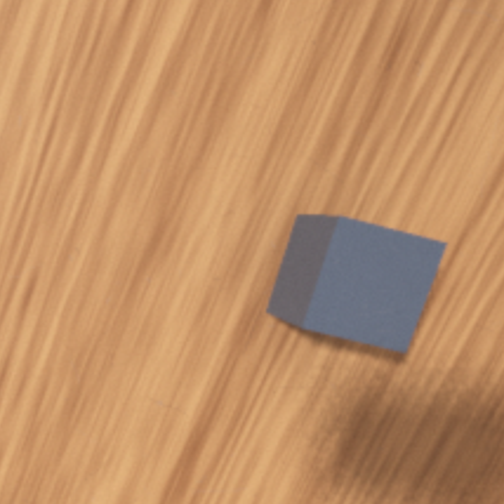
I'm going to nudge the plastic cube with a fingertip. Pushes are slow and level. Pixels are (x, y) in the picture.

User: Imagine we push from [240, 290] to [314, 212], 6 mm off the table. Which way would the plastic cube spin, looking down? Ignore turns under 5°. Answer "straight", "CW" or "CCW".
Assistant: CW
